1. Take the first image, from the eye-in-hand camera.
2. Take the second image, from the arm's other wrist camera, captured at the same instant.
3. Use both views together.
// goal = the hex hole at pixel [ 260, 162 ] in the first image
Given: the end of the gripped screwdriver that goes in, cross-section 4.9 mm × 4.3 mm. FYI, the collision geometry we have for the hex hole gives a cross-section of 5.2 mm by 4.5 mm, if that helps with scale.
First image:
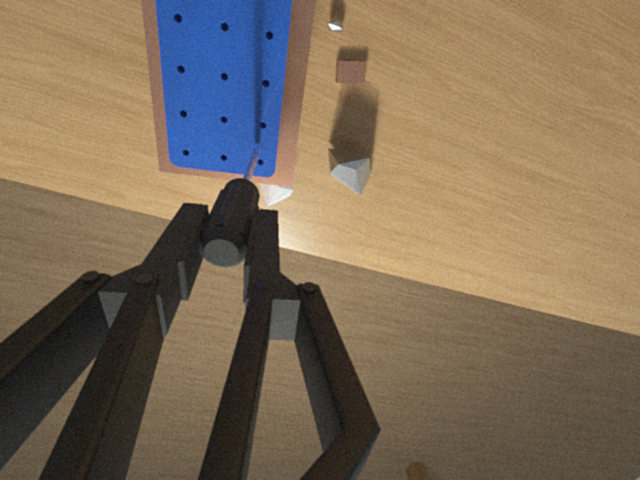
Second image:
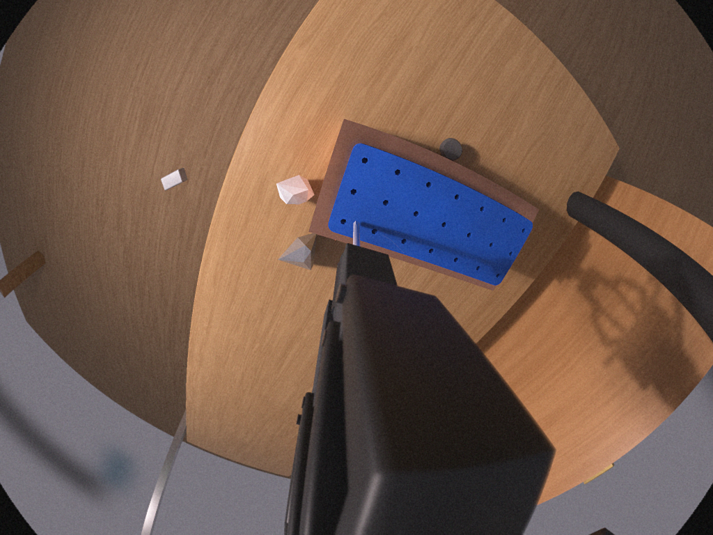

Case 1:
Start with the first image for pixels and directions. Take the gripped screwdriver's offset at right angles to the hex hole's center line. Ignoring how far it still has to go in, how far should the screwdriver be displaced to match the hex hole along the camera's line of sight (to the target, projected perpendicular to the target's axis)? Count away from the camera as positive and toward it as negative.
+9.8 mm
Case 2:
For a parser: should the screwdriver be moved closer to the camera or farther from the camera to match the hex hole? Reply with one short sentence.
It should be moved farther from the camera.
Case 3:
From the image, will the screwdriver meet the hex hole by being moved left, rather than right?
No
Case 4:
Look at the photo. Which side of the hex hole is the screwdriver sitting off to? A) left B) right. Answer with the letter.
A
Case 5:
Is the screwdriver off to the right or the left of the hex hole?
It's off to the left.
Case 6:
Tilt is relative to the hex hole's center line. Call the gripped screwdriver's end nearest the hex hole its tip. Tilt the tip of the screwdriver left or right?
Left
